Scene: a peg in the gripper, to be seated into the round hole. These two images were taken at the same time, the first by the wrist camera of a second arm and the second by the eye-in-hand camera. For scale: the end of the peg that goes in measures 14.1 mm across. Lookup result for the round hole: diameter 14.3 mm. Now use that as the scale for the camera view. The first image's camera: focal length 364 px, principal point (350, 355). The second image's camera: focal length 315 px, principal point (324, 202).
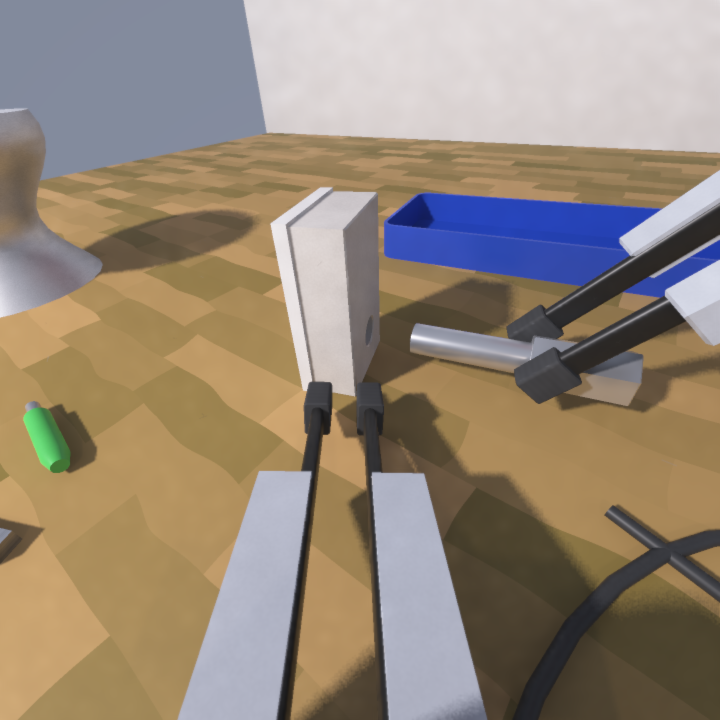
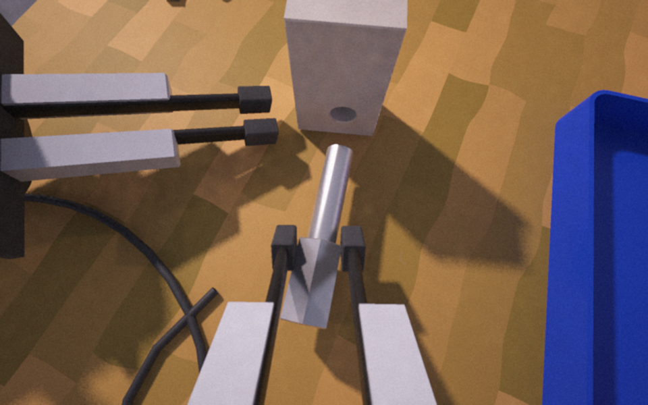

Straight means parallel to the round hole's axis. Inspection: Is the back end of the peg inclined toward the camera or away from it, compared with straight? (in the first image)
The back end is inclined 6° toward the camera.

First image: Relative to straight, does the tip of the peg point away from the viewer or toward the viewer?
away

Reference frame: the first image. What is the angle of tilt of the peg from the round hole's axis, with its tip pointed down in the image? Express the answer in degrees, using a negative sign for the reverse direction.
-3

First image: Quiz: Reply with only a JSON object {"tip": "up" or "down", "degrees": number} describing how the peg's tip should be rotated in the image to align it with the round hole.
{"tip": "down", "degrees": 3}

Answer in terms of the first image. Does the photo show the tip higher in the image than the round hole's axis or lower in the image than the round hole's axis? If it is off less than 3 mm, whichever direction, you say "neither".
neither
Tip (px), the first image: (414, 338)
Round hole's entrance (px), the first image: (369, 331)
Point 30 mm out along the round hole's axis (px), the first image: (432, 339)
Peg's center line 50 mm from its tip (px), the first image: (530, 359)
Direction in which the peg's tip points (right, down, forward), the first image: [-0.91, -0.20, 0.37]
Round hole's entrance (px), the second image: (343, 115)
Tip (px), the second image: (340, 151)
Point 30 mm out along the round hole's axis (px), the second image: (338, 166)
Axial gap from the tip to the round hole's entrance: 22 mm
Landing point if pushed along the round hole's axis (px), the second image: (343, 116)
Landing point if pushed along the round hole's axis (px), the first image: (370, 332)
